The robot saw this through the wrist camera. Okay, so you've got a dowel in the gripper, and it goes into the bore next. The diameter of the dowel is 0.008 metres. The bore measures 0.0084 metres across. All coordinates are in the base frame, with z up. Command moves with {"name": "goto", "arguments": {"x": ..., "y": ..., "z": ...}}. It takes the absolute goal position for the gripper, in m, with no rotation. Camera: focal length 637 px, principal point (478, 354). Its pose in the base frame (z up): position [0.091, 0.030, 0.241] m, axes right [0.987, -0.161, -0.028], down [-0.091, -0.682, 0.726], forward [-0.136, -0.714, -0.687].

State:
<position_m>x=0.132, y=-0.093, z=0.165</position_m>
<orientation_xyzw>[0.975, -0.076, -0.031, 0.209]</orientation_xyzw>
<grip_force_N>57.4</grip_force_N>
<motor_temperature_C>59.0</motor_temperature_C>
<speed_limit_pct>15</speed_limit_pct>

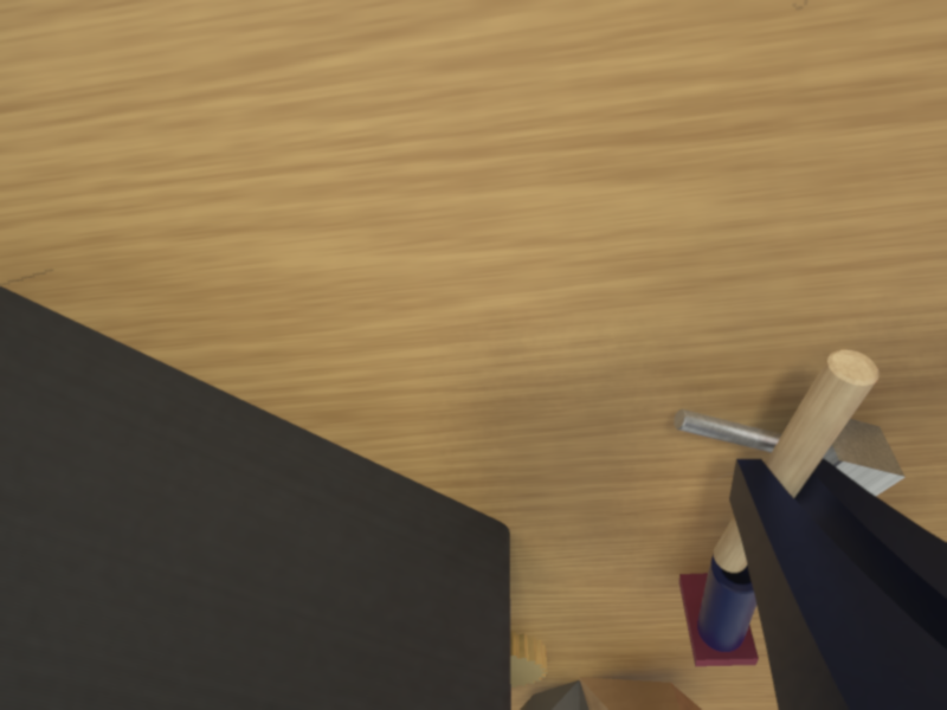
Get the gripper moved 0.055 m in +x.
{"name": "goto", "arguments": {"x": 0.187, "y": -0.093, "z": 0.165}}

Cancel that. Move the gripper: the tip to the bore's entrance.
{"name": "goto", "arguments": {"x": 0.135, "y": -0.098, "z": 0.165}}

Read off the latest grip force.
57.4 N
